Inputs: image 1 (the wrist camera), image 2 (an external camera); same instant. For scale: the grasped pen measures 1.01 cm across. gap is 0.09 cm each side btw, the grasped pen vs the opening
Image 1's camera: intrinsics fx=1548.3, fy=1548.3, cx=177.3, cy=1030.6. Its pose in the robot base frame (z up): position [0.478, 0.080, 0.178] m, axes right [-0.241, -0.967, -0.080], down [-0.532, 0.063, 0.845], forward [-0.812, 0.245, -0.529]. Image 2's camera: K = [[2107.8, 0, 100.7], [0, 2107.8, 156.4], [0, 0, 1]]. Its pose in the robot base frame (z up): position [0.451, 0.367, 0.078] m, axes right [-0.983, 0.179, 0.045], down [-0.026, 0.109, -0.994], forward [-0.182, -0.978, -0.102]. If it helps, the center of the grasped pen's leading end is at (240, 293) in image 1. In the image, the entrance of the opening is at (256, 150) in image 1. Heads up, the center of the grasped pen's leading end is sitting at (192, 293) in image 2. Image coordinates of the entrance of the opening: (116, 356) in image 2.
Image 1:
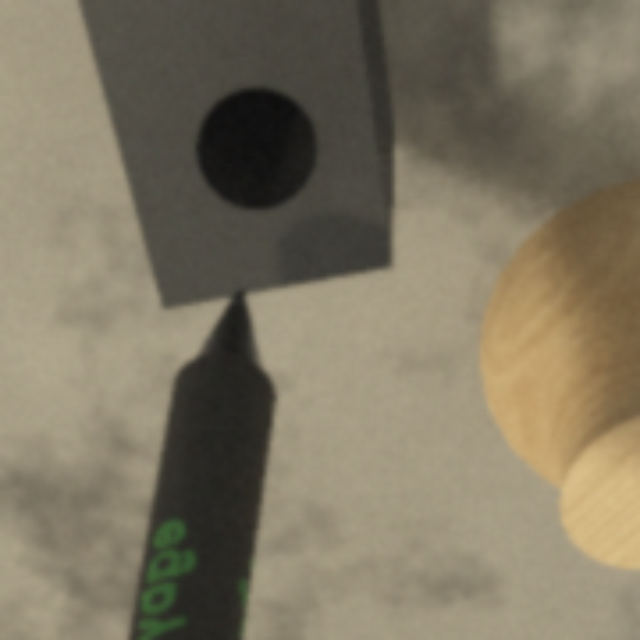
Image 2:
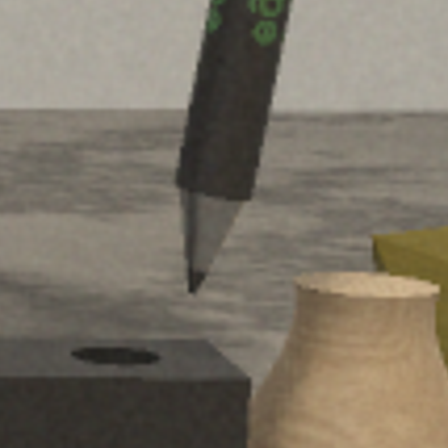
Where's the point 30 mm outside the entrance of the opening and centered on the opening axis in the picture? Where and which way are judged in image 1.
(238, 337)
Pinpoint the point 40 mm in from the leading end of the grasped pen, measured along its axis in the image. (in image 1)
(189, 614)
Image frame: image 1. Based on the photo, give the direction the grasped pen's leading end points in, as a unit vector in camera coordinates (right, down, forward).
[0.13, -0.91, 0.40]
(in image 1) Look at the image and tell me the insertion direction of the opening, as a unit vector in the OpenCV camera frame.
[0.08, -0.84, 0.53]
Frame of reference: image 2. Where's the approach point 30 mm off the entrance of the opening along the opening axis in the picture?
(127, 124)
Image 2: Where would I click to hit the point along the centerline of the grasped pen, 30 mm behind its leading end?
(238, 64)
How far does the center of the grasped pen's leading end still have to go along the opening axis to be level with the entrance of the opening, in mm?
9 mm
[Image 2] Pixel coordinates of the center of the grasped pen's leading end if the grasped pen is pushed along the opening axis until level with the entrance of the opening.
(188, 361)
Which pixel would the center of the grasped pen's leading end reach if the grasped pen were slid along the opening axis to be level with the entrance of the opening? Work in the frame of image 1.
(245, 242)
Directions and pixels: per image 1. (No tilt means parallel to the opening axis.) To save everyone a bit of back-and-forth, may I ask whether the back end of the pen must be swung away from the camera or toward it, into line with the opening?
Toward
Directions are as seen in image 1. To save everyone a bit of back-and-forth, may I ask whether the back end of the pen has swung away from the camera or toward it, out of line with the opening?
Away
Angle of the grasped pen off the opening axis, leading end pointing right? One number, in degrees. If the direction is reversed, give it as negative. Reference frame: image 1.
2
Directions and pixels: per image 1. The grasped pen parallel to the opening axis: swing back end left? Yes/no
no
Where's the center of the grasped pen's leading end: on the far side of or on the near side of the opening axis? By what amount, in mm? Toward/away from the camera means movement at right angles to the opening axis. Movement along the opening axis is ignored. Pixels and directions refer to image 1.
far side, 9 mm
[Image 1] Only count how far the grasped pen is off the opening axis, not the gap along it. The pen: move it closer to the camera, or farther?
Closer
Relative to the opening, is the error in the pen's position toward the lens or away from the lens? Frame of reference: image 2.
Toward the lens
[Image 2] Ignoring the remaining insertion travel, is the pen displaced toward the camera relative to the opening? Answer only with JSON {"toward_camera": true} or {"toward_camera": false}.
{"toward_camera": true}
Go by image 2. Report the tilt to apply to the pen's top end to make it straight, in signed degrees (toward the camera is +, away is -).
-3°
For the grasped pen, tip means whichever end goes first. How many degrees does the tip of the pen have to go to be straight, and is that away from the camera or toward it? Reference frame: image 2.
3°, toward the camera
